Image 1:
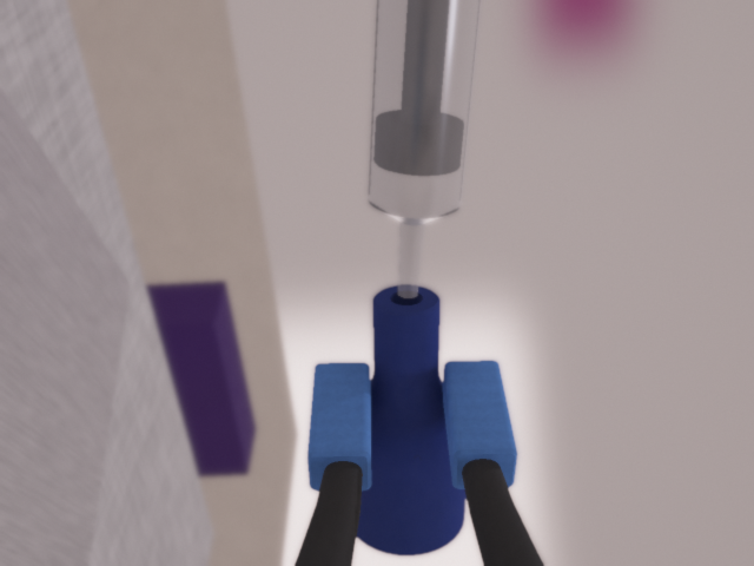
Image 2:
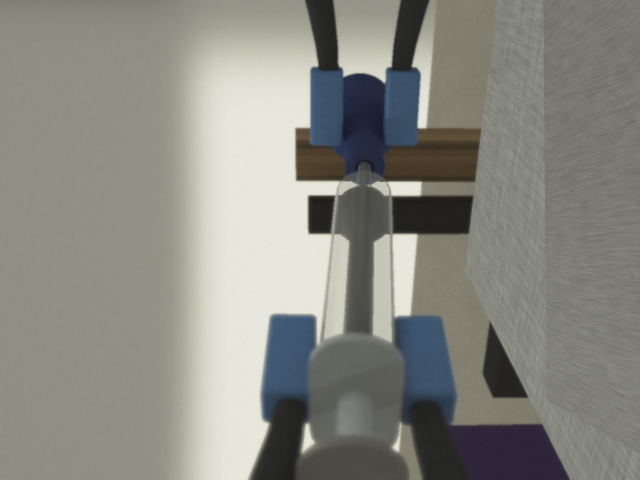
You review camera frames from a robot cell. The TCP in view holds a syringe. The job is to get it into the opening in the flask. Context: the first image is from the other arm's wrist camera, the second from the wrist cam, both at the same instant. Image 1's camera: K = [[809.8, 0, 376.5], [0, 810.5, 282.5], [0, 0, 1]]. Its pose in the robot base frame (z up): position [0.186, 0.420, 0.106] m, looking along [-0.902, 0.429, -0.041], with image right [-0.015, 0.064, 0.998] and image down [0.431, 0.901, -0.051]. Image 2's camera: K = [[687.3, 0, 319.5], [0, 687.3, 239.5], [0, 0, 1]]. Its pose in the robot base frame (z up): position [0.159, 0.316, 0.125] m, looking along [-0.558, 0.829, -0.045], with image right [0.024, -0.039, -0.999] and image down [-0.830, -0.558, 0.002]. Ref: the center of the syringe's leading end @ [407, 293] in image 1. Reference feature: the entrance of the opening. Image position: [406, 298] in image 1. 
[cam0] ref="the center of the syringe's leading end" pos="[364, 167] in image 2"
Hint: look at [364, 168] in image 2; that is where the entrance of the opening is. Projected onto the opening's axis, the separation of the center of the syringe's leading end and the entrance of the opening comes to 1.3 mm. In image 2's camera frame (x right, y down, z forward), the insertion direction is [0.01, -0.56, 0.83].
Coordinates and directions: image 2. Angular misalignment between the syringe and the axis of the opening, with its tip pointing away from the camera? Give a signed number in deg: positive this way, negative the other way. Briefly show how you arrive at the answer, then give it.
Tip at [364, 167]
50 mm back along its center line: [360, 283]
If it were straight, that would be at [375, 284]
The difference has a component of 2.2 px closer to the camera
At about 3.97 px/mm, that's 2.2 / 3.97 = 0.6 mm
Its back end leans asin(0.6 / 50) = 1° that way, so its tip points farther from the camera
So: 1
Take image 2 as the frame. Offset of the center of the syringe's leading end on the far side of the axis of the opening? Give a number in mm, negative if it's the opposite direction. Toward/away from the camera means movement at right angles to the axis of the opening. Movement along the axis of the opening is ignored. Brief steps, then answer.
Image 2: tip at [364, 167], opening at [364, 168]
Image 1: tip at [407, 293], opening at [406, 298]
Let g be the gap along the axis, d the offset away from image 2's camera, and s the offset to the right in image 2
s ≈ 0.0 mm
In image 2 it looks -0.4 mm out along the axis: 0.47 g + 0.88 d = -0.4
In image 1 it looks 0.6 mm out along the axis: 0.89 g + 0.44 d - 0.07 s = 0.6
Solving: g = 1.2 mm, d = -1.1 mm
So: -1.1
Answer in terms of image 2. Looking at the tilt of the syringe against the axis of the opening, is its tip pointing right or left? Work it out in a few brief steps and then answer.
Tip at [364, 167]
50 mm back along its center line: [360, 283]
If it were straight, that would be at [375, 284]
The difference has a component of 15.1 px left
At about 5.01 px/mm, that's 15.1 / 5.01 = 3.0 mm
Its back end leans asin(3.0 / 50) = 3° that way, so its tip points right
So: right
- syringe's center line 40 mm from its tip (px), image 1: [427, 20]
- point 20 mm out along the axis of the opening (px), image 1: [406, 173]
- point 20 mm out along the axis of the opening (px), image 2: [368, 208]
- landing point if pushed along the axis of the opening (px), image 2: [364, 165]
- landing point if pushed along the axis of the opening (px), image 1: [407, 301]
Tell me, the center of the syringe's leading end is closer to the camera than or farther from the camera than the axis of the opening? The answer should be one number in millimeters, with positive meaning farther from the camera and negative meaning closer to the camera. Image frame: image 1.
-1.1
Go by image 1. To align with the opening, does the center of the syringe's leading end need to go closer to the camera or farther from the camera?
farther
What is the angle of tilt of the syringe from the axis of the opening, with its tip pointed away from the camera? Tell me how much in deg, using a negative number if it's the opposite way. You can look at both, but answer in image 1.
0
